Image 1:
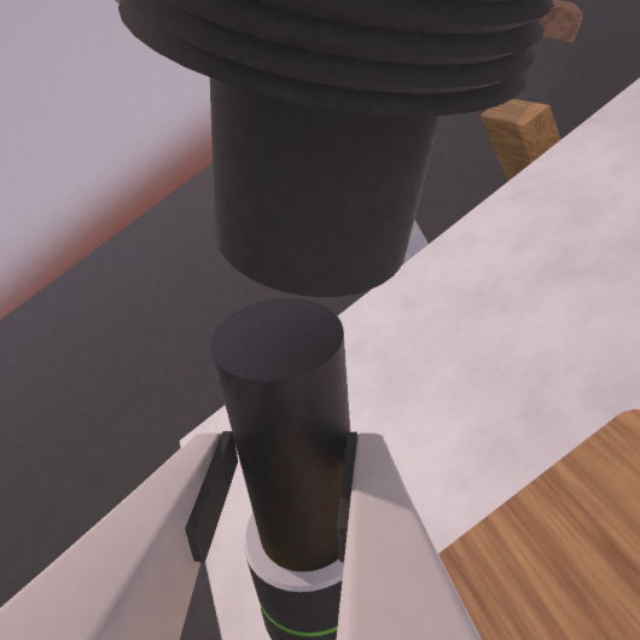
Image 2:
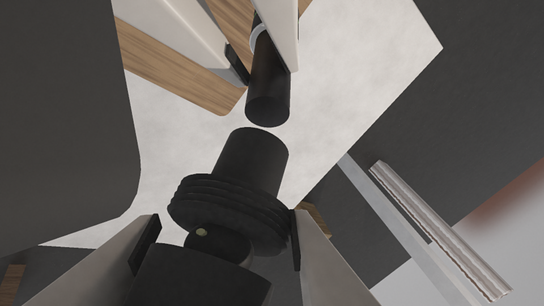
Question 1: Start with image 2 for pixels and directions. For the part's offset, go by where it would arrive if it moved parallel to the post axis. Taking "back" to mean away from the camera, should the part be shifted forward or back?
forward

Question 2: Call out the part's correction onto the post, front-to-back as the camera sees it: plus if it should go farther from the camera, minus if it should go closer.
-7.0 mm

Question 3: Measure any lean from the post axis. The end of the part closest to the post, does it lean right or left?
It leans right.

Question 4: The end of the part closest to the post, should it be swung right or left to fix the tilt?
It should be swung left.

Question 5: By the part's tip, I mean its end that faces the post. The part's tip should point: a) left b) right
a

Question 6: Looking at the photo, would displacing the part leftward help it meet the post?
No
